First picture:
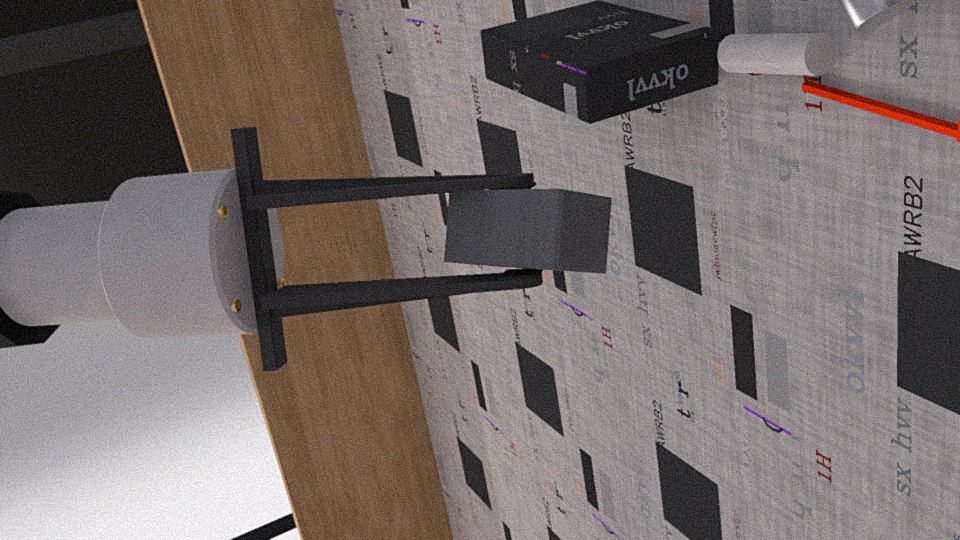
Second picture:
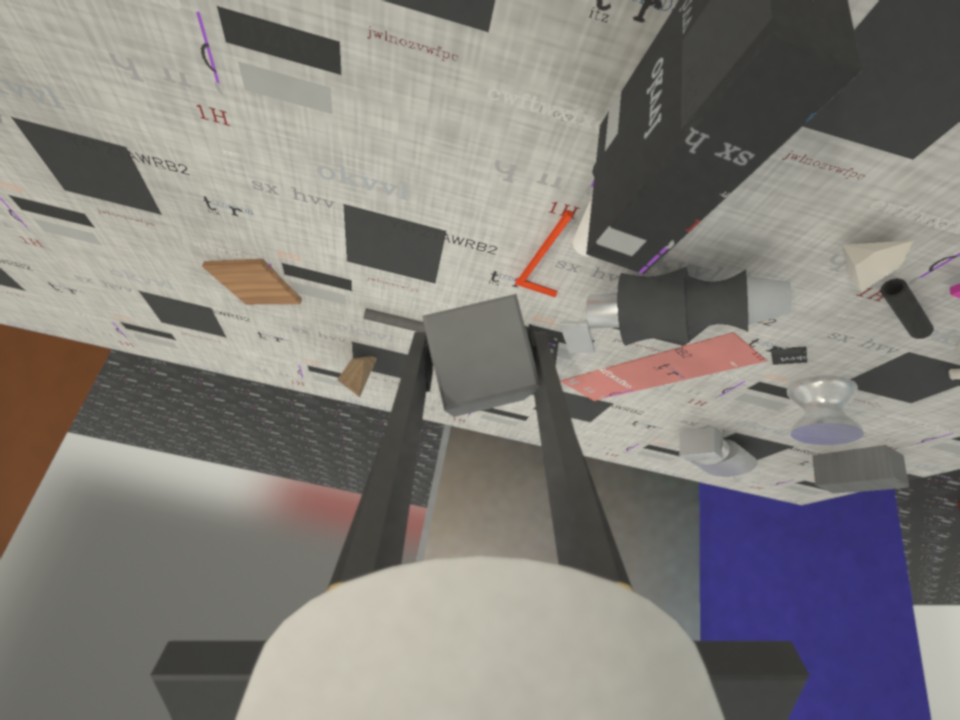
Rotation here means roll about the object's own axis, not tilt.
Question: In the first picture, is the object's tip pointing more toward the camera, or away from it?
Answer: Toward
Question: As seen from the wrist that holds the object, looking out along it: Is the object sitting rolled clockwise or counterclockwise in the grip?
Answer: Counterclockwise
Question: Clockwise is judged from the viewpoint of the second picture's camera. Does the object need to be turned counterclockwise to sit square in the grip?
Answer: No
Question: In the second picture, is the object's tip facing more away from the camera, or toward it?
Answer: Away
